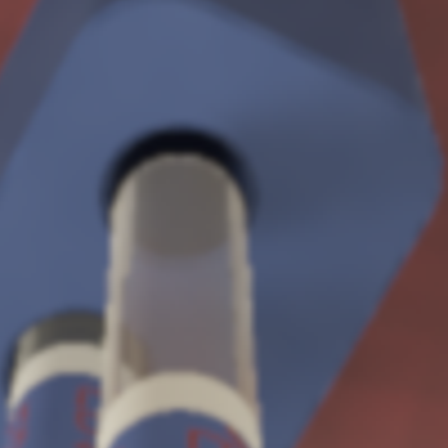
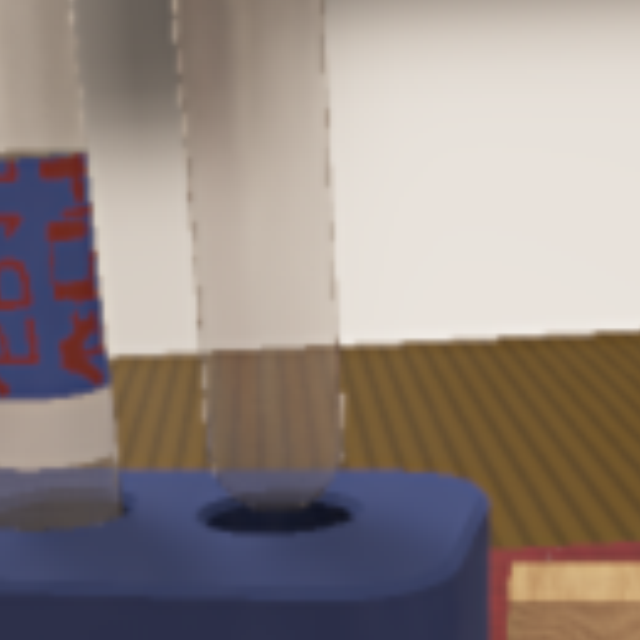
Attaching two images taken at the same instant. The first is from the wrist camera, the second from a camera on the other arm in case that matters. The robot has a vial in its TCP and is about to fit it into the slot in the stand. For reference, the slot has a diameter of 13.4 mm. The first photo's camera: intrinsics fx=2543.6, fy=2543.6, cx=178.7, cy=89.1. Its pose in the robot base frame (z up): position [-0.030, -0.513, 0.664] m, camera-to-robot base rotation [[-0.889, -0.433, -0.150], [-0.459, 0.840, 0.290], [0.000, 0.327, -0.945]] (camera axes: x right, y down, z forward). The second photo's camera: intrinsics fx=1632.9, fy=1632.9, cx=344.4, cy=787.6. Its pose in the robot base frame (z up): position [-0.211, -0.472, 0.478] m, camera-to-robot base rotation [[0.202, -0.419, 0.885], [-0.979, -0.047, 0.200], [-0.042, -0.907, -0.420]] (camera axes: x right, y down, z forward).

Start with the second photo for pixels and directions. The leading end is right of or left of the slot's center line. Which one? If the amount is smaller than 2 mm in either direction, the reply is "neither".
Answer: neither

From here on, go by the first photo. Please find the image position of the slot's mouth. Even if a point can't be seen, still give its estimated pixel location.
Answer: (179, 196)

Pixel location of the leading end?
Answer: (179, 197)

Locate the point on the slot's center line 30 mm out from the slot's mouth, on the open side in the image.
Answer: (179, 328)

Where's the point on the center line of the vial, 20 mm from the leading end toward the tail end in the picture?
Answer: (179, 281)

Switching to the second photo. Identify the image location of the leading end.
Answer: (279, 509)

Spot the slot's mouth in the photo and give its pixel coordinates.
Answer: (279, 511)

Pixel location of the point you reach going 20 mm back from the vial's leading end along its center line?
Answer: (265, 280)

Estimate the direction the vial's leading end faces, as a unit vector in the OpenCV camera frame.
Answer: [0.04, 0.91, 0.42]

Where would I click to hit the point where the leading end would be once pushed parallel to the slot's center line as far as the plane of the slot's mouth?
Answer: (279, 511)

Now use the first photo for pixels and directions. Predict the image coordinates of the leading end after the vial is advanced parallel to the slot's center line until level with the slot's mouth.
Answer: (179, 196)

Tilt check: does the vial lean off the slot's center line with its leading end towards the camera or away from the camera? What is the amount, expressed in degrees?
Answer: 0°
